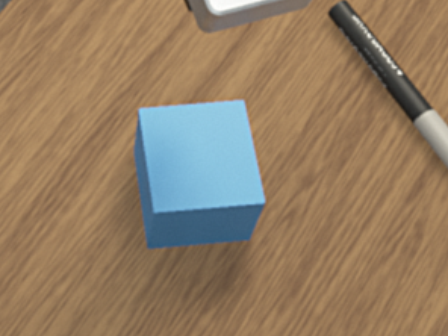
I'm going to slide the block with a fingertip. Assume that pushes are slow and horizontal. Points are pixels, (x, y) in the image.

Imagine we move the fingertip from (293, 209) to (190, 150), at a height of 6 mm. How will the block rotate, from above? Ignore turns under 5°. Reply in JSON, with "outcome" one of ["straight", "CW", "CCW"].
{"outcome": "CCW"}
